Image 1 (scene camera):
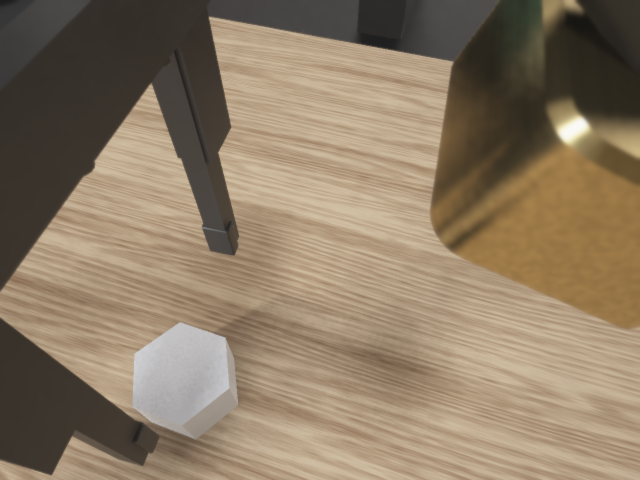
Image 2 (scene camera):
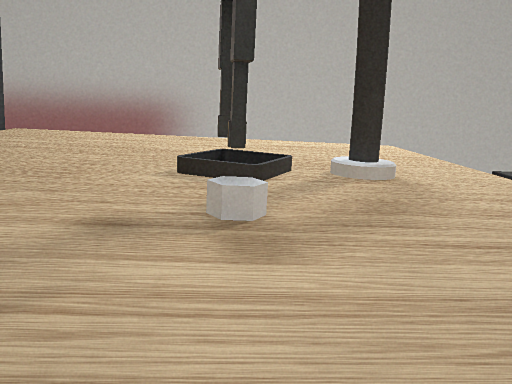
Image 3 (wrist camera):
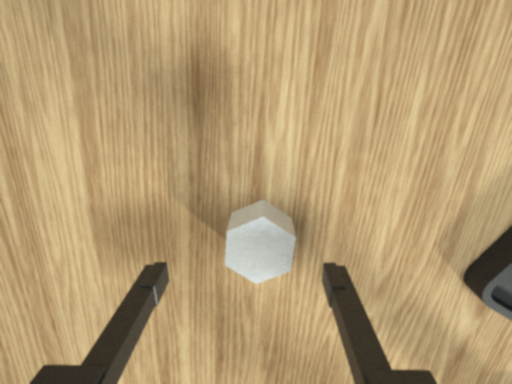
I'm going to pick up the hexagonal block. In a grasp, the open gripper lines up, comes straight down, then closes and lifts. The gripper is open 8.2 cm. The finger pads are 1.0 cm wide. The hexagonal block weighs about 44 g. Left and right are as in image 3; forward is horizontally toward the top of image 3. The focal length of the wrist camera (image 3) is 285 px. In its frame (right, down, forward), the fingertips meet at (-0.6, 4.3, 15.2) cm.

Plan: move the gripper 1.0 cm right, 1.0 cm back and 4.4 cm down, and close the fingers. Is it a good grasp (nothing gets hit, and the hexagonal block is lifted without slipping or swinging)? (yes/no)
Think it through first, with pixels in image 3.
Open fingertips: (203, 244) and (322, 245)
Their height above the table: 1.8 cm
Way in: clear.
The fingers overlap it by 1.0 cm from their tips.
Width at the pads: 4.4 cm
Once gripped, the pads press on it about 5° from head-on.
Weight: about 44 g
Center of mass: (259, 240), 0.2 cm horizontally from the middle of where it's gripped
The pads can hold that.
Answer: yes

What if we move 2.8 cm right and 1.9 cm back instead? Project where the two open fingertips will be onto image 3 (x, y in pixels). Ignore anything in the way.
(222, 300) and (370, 302)

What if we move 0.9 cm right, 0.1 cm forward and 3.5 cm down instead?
(198, 236) and (325, 237)

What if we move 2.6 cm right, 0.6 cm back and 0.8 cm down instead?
(219, 272) and (364, 273)

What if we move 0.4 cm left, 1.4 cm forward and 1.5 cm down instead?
(166, 234) and (311, 235)

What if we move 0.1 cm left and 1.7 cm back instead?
(170, 296) and (318, 297)

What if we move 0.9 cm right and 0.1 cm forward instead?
(185, 269) and (339, 270)

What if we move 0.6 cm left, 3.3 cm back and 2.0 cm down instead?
(175, 294) and (303, 295)

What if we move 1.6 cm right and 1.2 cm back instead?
(199, 290) and (349, 291)
